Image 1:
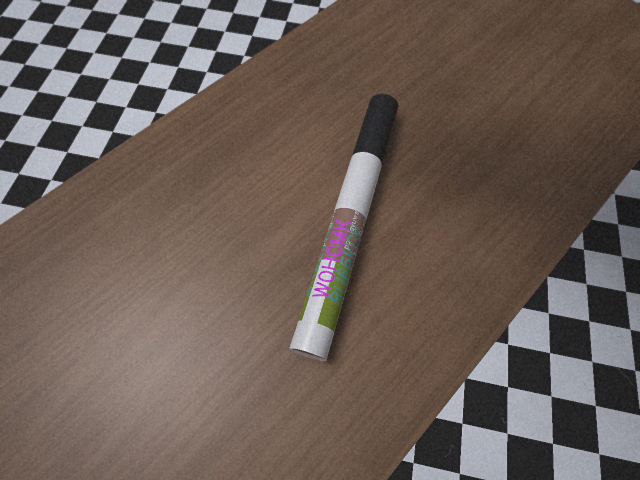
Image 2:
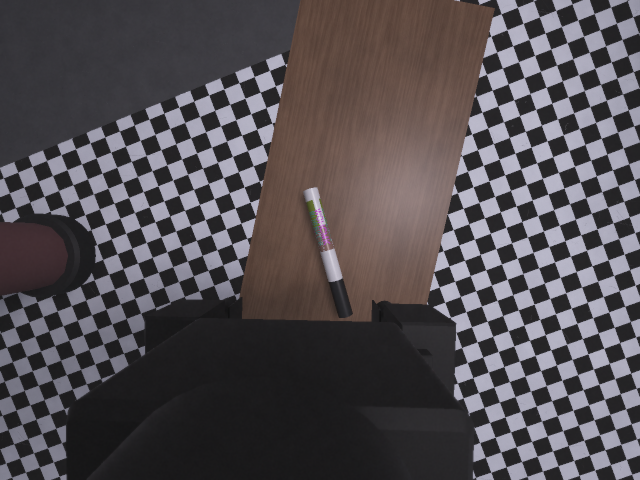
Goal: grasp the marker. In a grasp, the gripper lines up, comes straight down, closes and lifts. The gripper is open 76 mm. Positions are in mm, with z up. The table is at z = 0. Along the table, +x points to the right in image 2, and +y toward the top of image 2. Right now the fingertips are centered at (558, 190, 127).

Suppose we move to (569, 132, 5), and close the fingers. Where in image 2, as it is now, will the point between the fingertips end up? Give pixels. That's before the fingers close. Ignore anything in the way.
(325, 331)

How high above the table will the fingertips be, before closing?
5 mm

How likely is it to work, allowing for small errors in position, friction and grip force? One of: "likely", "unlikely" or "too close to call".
unlikely

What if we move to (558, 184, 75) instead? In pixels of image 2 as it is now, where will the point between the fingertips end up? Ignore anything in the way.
(311, 302)

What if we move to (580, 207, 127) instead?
(344, 290)

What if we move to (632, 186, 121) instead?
(429, 322)
